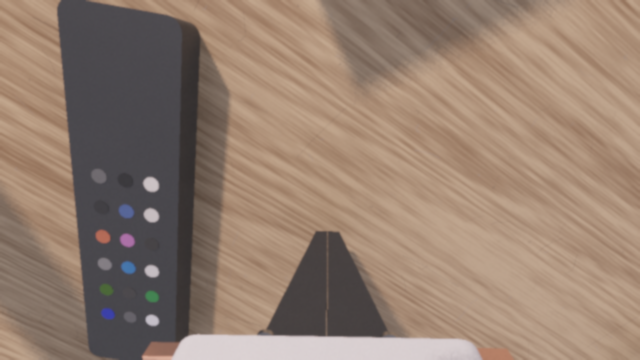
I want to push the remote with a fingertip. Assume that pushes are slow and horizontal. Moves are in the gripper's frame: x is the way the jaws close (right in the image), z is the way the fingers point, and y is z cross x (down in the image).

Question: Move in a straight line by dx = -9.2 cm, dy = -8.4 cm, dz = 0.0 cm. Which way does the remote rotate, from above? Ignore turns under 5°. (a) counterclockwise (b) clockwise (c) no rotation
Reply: a

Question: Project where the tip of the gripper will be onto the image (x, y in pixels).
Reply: [114, 69]

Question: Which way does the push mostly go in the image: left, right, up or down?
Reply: left

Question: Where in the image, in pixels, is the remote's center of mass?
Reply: [138, 210]

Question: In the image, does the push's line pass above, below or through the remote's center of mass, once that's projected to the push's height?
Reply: Above it
